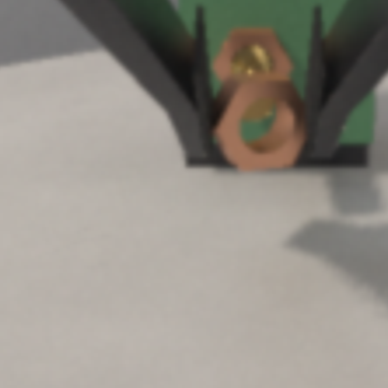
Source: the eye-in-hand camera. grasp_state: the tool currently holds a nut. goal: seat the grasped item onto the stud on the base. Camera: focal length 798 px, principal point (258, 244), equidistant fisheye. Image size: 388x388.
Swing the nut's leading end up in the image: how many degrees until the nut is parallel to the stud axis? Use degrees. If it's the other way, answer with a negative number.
+1
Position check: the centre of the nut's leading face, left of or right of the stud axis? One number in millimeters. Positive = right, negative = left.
-0.1
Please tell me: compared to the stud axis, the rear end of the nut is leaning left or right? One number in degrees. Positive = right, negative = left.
+20
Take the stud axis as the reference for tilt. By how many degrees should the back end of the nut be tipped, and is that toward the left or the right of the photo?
20°, toward the left.
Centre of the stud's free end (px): (251, 98)
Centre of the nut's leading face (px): (250, 114)
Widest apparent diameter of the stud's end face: 49 px
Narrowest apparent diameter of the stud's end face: 47 px
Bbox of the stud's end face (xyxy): [227, 74, 275, 121]
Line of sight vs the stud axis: 14°
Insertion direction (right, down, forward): [0.00, -0.42, 0.91]
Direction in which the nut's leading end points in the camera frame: [-0.34, -0.38, 0.86]
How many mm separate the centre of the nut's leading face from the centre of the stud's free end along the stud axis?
Unclear from nearly end-on: roughly 0 to 19 mm. A side view would settle it.
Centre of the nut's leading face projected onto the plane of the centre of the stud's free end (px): (251, 101)
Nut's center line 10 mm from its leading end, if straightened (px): (250, 127)
